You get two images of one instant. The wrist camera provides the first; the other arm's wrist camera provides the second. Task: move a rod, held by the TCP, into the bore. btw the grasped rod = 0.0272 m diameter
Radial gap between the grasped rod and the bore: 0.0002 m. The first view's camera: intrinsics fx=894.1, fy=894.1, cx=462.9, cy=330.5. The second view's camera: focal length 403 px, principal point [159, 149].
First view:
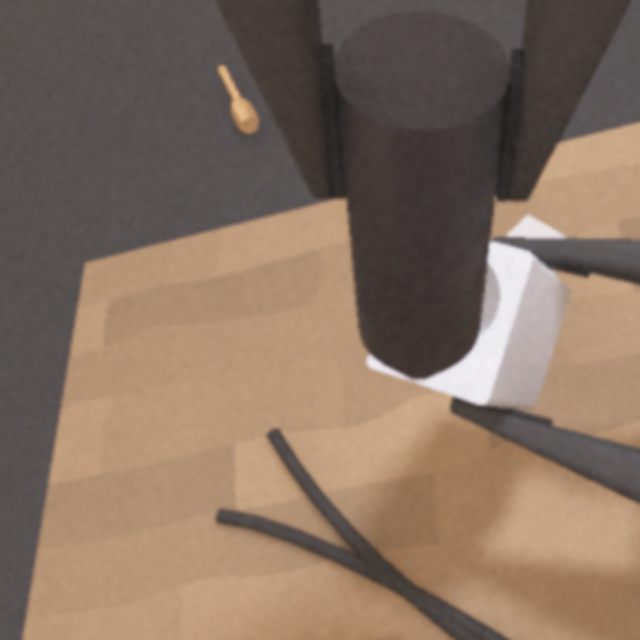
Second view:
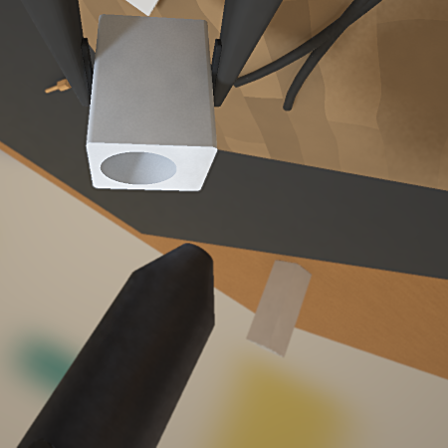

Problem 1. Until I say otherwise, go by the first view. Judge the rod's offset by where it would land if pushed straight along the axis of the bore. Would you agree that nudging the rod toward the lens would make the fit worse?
Yes
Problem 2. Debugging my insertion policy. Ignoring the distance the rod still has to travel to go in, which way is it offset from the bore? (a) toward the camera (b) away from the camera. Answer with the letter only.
a
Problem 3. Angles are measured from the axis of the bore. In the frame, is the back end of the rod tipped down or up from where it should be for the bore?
up
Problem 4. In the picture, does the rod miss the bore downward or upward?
It misses downward in the picture.
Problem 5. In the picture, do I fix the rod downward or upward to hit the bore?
Fix it upward in the picture.
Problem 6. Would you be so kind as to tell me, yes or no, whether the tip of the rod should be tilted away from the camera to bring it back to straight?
No
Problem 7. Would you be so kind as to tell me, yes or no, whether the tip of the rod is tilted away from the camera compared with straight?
Yes
